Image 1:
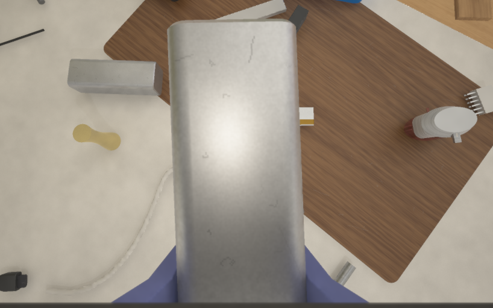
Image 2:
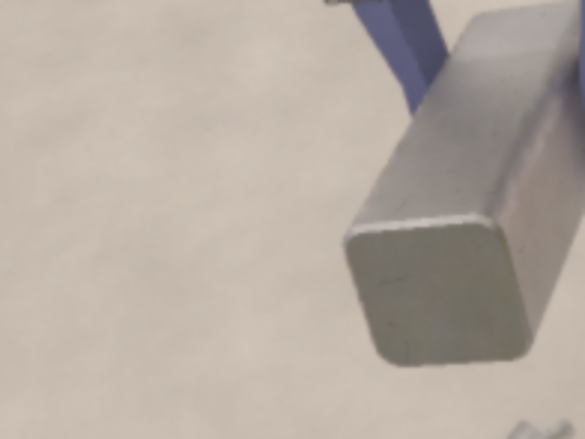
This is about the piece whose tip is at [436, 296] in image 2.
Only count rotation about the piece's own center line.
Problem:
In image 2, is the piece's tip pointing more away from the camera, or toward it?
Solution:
Toward

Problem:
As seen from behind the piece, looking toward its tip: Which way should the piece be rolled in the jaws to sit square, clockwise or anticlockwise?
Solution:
Anticlockwise

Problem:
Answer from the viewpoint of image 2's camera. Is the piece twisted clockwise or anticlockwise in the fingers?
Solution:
Anticlockwise
